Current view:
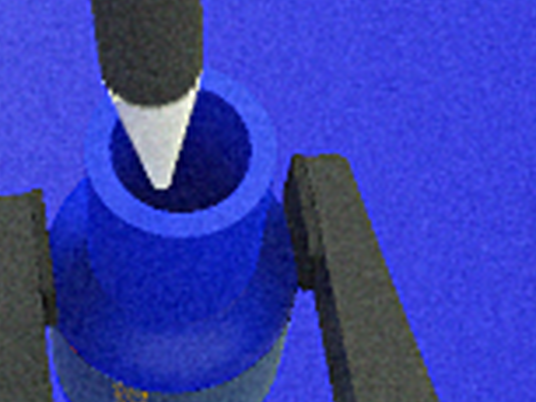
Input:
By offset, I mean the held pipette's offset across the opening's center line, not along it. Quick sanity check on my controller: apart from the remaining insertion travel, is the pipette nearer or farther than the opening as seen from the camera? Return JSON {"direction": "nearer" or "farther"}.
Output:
{"direction": "nearer"}
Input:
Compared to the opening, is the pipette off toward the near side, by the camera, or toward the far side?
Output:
Toward the near side, 6.3 mm.
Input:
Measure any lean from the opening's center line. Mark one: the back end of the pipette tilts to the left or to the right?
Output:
left
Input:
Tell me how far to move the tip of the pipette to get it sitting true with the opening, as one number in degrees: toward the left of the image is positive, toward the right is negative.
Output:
3°
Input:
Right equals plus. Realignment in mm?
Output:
2.1 mm
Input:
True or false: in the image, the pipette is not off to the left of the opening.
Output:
False
